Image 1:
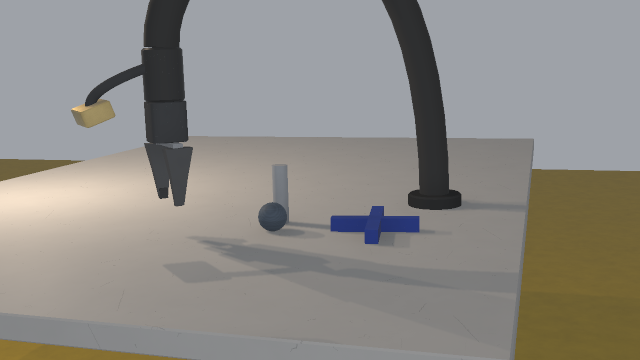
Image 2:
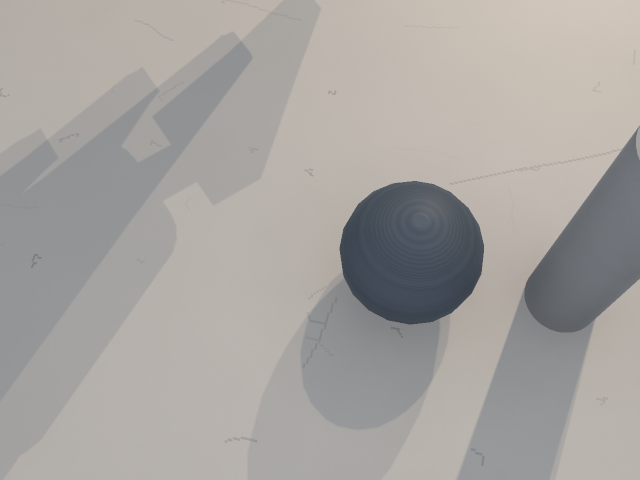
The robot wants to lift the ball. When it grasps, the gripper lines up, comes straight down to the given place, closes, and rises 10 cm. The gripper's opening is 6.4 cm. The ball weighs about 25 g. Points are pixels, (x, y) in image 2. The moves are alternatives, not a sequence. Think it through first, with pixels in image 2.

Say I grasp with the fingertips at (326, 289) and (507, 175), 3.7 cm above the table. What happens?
Way in: clear.
The fingers overlap it by 0.6 cm from their tips.
They meet a corner or a slope.
That's too steep for friction to hold.
Answer: It slips out of the fingers as they lift.

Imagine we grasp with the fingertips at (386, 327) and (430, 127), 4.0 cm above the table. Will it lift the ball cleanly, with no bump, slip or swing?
Way in: clear.
The fingers overlap it by 0.3 cm from their tips.
They meet a corner or a slope.
That's too steep for friction to hold.
Answer: No.

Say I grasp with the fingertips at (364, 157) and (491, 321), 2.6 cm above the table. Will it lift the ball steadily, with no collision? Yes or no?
Way in: clear.
The fingers overlap it by 1.7 cm from their tips.
Width at the pads: 4.1 cm
Once gripped, the pads press on it about 10° from head-on.
Weight: about 25 g
Center of mass: (411, 252), 0.5 cm horizontally from the middle of where it's gripped
The pads can hold that.
Answer: Yes

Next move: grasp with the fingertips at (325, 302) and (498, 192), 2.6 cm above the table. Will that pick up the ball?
Way in: clear.
The fingers overlap it by 1.7 cm from their tips.
Width at the pads: 4.1 cm
Once gripped, the pads press on it about 10° from head-on.
Weight: about 25 g
Center of mass: (411, 252), 0.0 cm horizontally from the middle of where it's gripped
The pads can hold that.
Answer: Yes.

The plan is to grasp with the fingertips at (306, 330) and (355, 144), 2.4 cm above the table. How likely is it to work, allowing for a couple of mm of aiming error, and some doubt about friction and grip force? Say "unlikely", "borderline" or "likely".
Way in: clear.
The fingers overlap it by 0.9 cm from their tips.
They meet a corner or a slope.
That's too steep for friction to hold.
Answer: unlikely
